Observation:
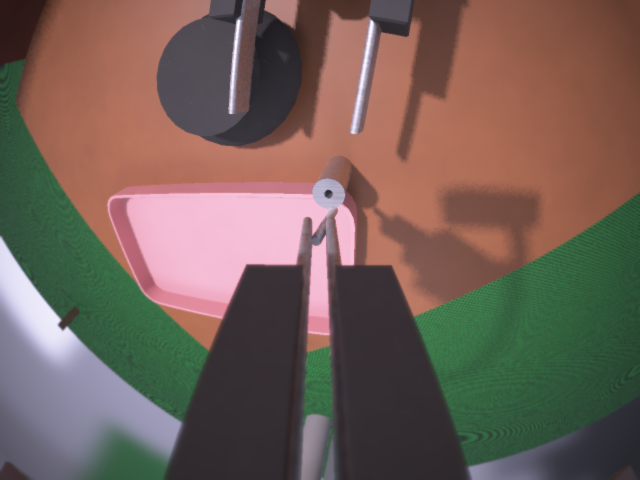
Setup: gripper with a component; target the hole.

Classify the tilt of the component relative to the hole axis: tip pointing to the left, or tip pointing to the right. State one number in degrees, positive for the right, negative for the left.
+4
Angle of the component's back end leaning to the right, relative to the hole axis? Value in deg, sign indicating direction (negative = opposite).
-4
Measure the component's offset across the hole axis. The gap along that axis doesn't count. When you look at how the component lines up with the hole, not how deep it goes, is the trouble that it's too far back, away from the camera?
Yes
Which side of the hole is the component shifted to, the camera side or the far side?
The far side, 3.9 mm.
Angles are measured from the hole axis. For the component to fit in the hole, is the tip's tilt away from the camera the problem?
Yes
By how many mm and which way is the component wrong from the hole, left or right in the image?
5.6 mm right
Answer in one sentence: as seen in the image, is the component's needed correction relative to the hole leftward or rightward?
Its needed correction is leftward.
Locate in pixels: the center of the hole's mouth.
(328, 194)
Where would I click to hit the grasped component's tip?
(334, 210)
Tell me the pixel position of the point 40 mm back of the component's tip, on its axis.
(315, 241)
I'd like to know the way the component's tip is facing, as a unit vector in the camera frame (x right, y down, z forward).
[0.22, -0.38, 0.90]
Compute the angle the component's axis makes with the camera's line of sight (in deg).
20 deg
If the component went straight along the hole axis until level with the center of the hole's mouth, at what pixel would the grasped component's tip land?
(336, 204)
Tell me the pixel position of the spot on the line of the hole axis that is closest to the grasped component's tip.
(326, 199)
